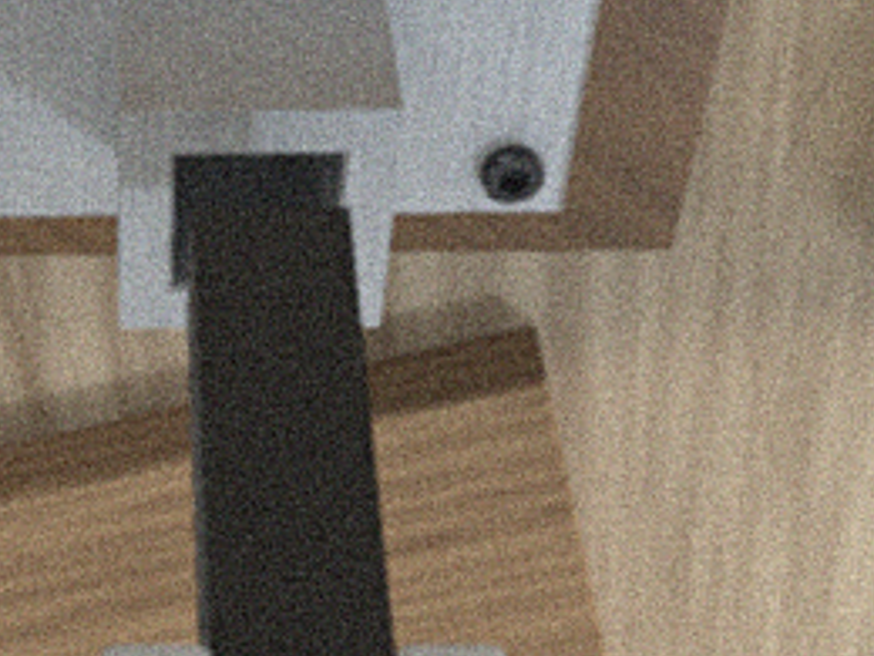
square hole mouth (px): (255, 223)
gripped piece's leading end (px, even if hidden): (265, 255)
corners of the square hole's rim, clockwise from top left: (174, 157), (344, 155), (332, 286), (171, 288)
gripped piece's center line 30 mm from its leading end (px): (287, 577)
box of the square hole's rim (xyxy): [171, 155, 344, 288]
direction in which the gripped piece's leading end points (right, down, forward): [0.00, -0.79, 0.61]
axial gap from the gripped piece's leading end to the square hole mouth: 0.94 cm
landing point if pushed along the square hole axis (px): (258, 179)
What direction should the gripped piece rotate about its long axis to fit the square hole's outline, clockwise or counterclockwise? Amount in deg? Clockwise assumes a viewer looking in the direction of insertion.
counterclockwise, 1°
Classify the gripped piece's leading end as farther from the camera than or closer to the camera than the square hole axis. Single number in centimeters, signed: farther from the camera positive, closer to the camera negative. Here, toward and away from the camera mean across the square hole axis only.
-0.44
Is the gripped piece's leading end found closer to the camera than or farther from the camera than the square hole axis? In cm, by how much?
closer, 0.44 cm
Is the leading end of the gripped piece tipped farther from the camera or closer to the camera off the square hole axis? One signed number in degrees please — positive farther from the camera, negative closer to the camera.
-6
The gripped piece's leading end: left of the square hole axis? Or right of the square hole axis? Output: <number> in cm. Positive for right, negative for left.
0.06
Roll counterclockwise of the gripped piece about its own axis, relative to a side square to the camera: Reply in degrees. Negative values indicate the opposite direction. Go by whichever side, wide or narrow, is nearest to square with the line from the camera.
-6
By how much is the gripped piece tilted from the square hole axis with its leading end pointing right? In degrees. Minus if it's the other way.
1
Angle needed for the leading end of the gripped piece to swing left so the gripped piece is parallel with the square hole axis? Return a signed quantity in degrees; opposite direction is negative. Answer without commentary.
1
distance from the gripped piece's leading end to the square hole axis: 0.44 cm
